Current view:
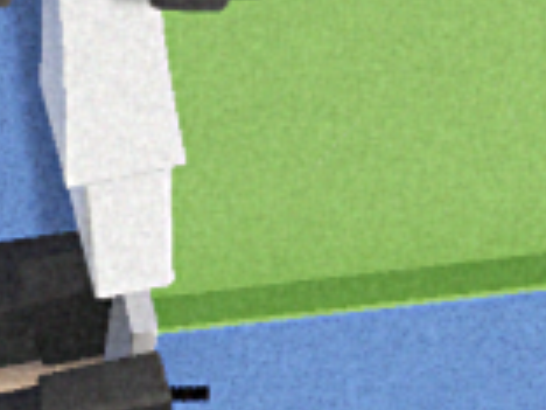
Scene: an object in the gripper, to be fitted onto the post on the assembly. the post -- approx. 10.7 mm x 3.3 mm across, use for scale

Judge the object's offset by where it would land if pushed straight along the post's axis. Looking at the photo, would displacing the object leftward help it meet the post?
No

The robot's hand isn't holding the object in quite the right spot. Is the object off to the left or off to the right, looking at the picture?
It's off to the left.

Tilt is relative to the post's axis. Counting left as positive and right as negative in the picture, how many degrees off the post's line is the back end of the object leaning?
8°

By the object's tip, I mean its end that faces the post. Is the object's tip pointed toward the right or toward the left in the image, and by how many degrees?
Toward the right, 8°

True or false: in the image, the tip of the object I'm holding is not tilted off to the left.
True

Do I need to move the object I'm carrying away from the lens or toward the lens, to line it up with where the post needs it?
I need to move it away from the lens.
